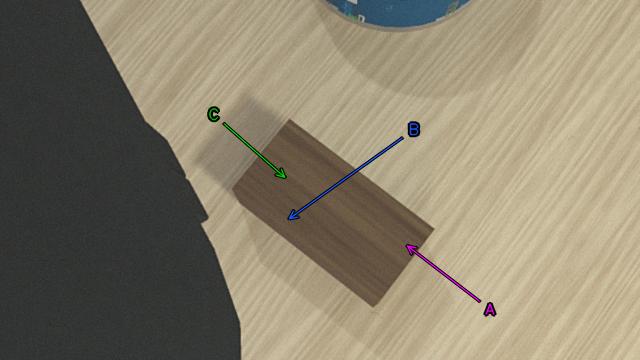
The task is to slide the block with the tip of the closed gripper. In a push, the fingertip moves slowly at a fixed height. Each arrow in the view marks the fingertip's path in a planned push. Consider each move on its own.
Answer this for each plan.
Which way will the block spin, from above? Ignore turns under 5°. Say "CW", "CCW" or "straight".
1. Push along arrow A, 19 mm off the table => straight
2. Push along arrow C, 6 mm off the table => straight
